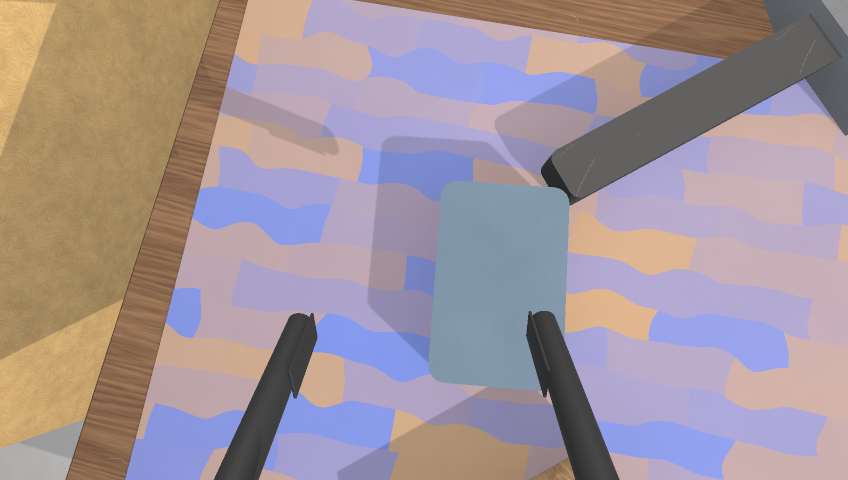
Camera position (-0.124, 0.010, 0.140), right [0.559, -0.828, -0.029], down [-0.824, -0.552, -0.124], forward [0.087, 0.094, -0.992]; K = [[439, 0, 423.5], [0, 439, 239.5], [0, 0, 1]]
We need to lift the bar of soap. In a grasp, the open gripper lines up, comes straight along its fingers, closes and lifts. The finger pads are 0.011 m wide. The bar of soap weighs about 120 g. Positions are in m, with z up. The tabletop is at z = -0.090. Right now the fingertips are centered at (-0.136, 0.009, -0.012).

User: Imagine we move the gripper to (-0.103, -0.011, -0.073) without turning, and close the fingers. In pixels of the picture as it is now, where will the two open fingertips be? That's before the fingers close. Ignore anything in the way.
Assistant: (422, 284) and (572, 282)

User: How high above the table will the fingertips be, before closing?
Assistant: 0.017 m

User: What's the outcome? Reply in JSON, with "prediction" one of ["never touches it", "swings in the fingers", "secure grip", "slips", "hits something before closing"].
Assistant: {"prediction": "secure grip"}
